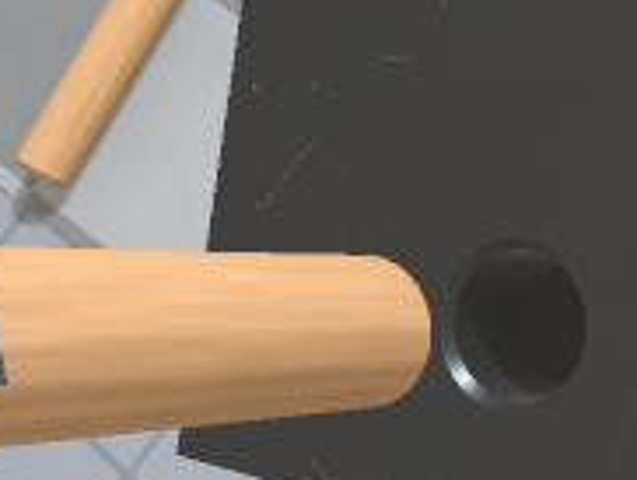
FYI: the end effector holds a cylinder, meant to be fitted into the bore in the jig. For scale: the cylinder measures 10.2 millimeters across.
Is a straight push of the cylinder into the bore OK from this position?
Yes. It's lined up and straight, so guide it straight in.
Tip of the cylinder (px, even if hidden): (375, 331)
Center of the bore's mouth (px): (513, 326)
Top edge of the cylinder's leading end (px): (372, 271)
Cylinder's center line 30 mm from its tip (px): (34, 345)
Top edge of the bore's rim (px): (510, 249)
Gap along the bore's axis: 17.8 mm
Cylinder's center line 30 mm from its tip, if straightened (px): (33, 343)
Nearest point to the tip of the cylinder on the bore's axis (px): (375, 331)
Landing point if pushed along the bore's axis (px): (513, 326)
